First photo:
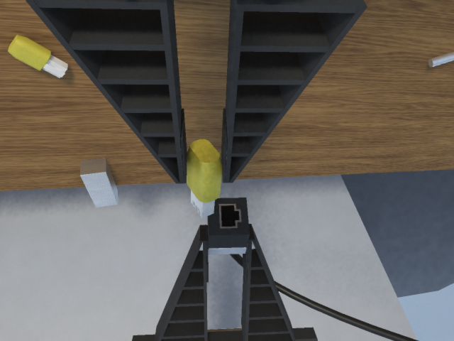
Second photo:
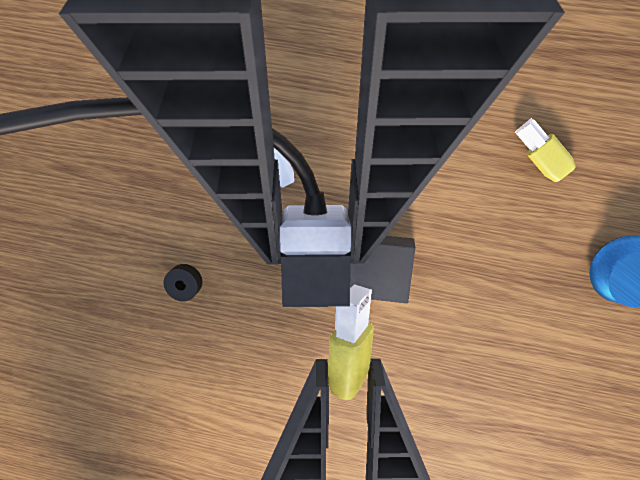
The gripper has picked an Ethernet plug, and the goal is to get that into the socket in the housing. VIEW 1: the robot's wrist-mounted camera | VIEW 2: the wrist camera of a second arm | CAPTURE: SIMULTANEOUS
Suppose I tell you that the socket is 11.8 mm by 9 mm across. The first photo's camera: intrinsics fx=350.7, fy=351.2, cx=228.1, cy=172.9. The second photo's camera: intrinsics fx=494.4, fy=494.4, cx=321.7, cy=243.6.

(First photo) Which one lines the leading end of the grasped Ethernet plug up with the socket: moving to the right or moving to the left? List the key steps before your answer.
Leading end at (202, 207), socket at (228, 215)
Gap along the axis ≈ 2.4 mm
Pushed straight in, it lands at (202, 210)
Its miss has a component of 26.1 px to the left
Scale that way ≈ 1.99 px/mm
Offset = 26.1 / 1.99 = 13.1 mm
Final answer: right

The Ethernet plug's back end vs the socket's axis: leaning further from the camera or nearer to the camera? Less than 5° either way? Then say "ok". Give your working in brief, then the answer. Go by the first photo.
If it were straight, the Ethernet plug would be seen about 29° from end-on
It's seen about 38° from end-on
Its back end leans 38 - 29 = 9° further from the camera, so its leading end points nearer to the camera
Final answer: further

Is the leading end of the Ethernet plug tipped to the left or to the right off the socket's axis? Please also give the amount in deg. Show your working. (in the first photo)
Leading end at (202, 207)
30 mm back along its center line: (204, 165)
If it were straight, that would be at (201, 174)
The difference has a component of 2.4 px to the right
At about 2.31 px/mm, that's 2.4 / 2.31 = 1.0 mm
Its back end leans asin(1.0 / 30) = 2° that way, so its leading end points to the left
Final answer: left, 2°

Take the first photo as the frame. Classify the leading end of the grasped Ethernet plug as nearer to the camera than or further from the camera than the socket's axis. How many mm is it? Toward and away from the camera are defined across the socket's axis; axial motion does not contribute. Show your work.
The first photo: leading end at (202, 207), socket at (228, 215)
The second photo: leading end at (355, 294), socket at (316, 292)
Let g be the gap along the axis, d the offset away from the first photo's camera, and s the offset to the right in the first photo
s ≈ -13.1 mm
In the first photo it looks 2.6 mm out along the axis: 0.46 g + 0.88 d + 0.07 s = 2.6
In the second photo it looks 0.7 mm out along the axis: 0.91 g - 0.4 d + 0.02 s = 0.7
Solving: g = 2.3 mm, d = 2.8 mm
Final answer: further, 2.8 mm

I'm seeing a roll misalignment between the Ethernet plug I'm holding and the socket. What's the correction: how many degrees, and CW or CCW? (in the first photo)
29° CW

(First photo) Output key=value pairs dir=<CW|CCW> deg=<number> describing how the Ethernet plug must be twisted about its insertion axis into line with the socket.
dir=CW deg=29

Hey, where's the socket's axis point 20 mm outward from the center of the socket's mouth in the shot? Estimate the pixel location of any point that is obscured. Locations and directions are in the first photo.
(230, 195)

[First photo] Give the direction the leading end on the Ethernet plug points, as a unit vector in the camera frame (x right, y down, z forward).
[-0.08, 0.68, 0.73]

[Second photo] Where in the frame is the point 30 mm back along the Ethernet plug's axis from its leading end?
(349, 365)

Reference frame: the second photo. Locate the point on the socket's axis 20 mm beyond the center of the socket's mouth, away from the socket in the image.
(316, 348)

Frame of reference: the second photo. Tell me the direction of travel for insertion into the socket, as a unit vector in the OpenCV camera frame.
[0.00, -0.95, -0.31]

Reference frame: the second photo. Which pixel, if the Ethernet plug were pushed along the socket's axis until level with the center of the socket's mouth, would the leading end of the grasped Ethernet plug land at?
(355, 287)
